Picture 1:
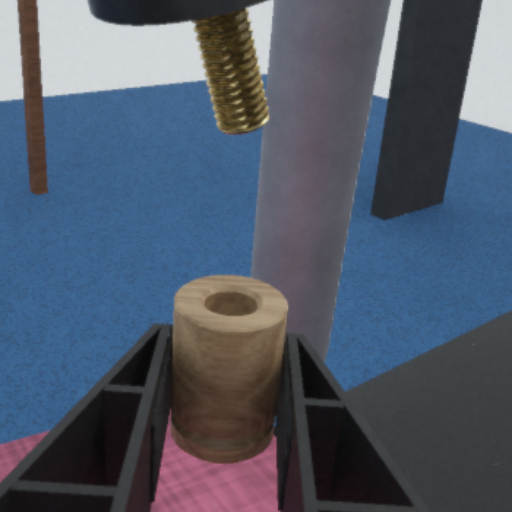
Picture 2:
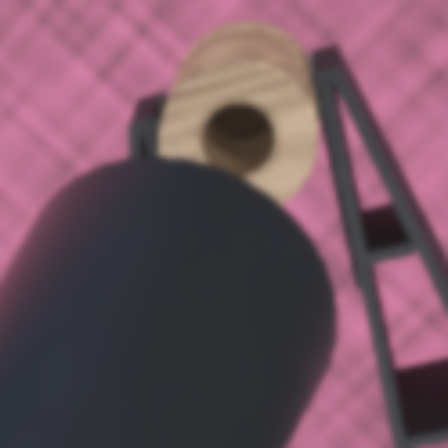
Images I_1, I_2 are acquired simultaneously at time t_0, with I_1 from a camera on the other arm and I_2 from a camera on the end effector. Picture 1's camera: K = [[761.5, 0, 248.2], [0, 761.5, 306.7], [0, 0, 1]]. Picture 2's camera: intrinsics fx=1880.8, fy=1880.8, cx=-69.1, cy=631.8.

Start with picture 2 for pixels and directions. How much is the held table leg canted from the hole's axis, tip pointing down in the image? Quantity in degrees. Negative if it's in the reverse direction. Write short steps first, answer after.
Tip at (228, 208)
30 mm back along its center line: (146, 357)
If it were straight, that would be at (216, 291)
The difference has a component of 74.2 px down in the image
At about 10.25 px/mm, that's 74.2 / 10.25 = 7.2 mm
Its rear end leans asin(7.2 / 30) = 14° that way, so its tip points up in the image
Answer: -14
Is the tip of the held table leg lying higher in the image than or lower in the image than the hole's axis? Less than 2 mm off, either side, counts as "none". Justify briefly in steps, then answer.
Tip at (228, 208), hole at (237, 141)
Gap along the axis ≈ 29.9 mm
Pushed straight in, it lands at (237, 143)
Its miss has a component of 2.2 px down in the image
Scale that way ≈ 8.39 px/mm
Offset = 2.2 / 8.39 = 0.3 mm
Answer: none
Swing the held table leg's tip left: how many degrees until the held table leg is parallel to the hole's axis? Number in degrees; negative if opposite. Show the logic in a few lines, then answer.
Tip at (228, 208)
30 mm back along its center line: (146, 357)
If it were straight, that would be at (216, 291)
The difference has a component of 65.7 px left
At about 10.71 px/mm, that's 65.7 / 10.71 = 6.1 mm
Its rear end leans asin(6.1 / 30) = 12° that way, so its tip points right
Answer: 12
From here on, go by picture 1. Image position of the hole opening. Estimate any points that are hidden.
(231, 300)
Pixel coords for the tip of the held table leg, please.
(243, 122)
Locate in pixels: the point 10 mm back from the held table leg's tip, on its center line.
(229, 57)
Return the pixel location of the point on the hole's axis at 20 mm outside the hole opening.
(239, 186)
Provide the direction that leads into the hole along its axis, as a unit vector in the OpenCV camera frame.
[-0.08, 0.87, 0.49]
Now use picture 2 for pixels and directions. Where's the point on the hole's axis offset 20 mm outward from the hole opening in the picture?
(231, 182)
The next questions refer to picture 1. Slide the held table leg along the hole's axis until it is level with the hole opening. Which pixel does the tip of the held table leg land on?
(230, 300)
